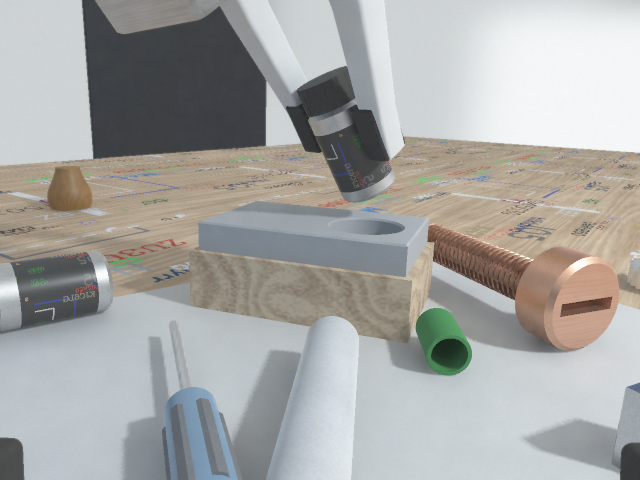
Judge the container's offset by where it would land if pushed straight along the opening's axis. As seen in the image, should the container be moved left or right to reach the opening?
Left
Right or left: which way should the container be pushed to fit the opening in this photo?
It should be pushed to the left.
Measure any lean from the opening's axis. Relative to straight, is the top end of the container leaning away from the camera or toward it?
It leans 12.8 degrees toward the camera.
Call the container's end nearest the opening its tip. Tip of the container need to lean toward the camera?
Yes
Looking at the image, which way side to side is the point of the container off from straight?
Right
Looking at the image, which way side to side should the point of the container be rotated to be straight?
Left
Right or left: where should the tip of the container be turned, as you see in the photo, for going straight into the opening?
left
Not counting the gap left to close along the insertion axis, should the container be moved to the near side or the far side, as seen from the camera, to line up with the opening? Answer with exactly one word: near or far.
near
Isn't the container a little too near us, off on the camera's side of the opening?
No
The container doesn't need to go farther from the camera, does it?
No, it doesn't.
